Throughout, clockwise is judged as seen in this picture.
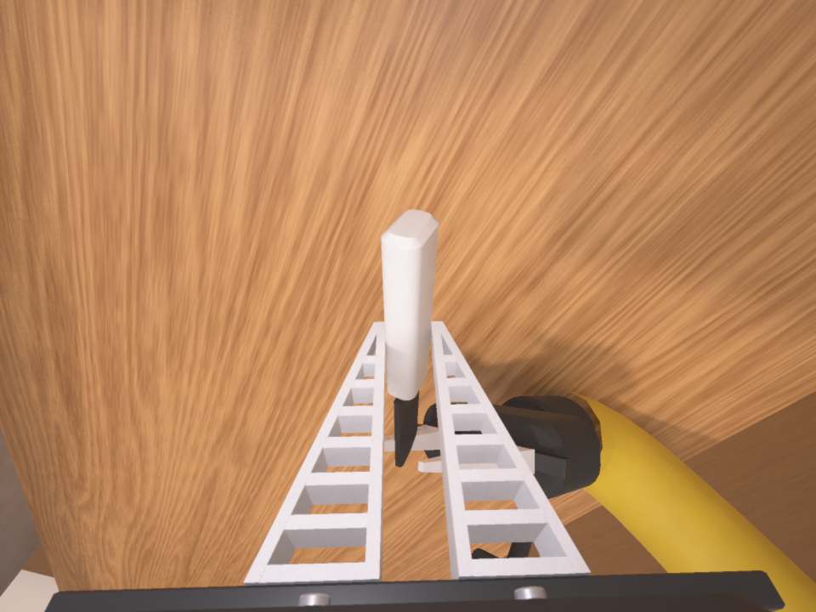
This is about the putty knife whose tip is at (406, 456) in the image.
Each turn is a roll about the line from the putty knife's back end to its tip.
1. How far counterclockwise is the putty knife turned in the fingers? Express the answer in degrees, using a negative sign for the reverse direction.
-26.3
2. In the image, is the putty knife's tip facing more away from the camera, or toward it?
Away
